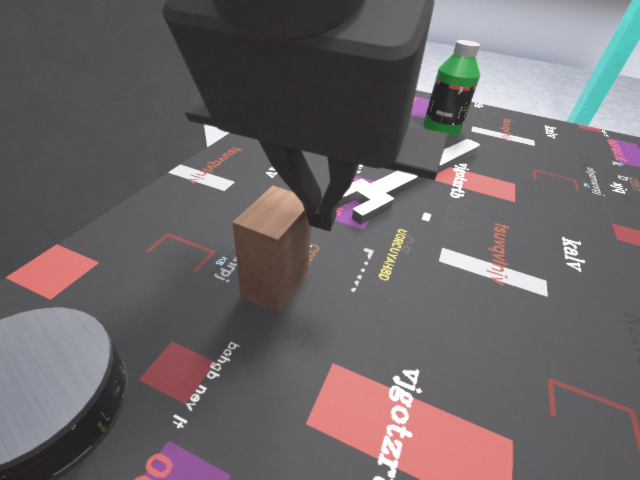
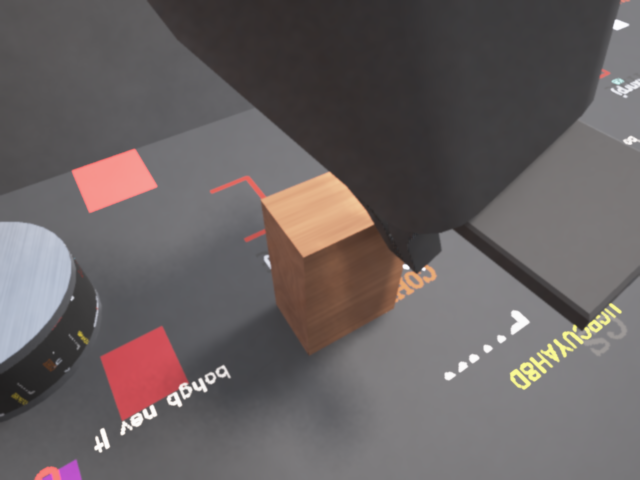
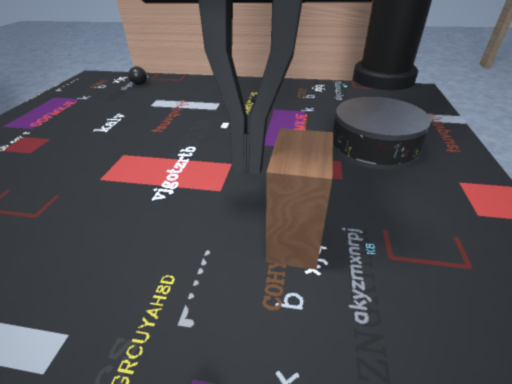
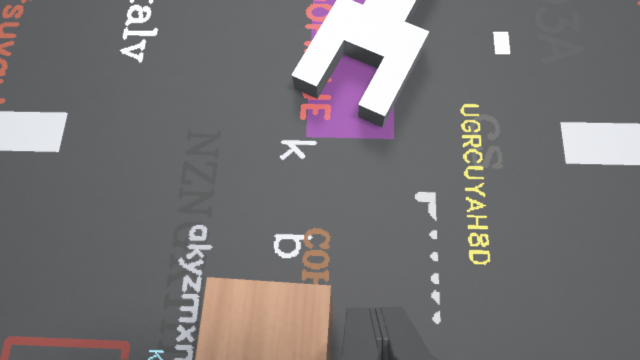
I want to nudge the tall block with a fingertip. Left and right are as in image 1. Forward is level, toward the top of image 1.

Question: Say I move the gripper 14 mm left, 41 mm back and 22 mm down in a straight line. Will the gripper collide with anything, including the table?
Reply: No
